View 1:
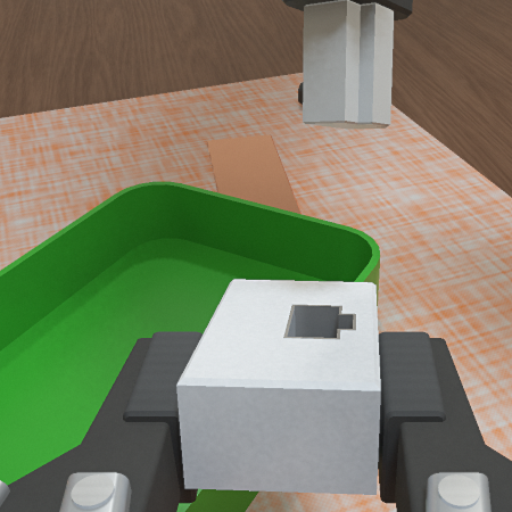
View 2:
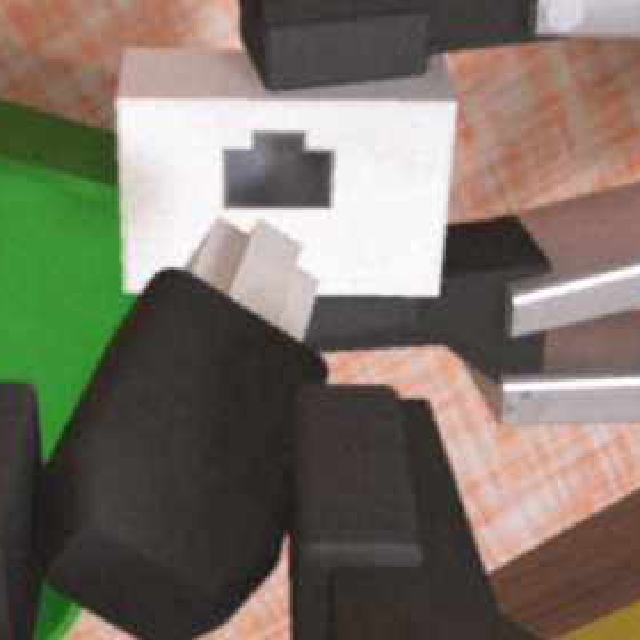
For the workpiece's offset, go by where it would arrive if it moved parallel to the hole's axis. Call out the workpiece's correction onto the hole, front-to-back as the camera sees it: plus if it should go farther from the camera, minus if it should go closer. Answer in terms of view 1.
-2.8 mm
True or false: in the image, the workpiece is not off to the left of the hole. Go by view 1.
True
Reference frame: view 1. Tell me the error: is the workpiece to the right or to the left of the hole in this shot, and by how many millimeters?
To the right, 4.3 millimeters
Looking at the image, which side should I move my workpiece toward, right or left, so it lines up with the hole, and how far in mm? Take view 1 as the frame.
Left, 4.3 mm
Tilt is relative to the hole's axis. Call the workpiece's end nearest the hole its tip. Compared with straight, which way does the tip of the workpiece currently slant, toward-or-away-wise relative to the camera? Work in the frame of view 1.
Toward the camera
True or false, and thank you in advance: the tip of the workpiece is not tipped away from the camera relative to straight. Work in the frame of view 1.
True
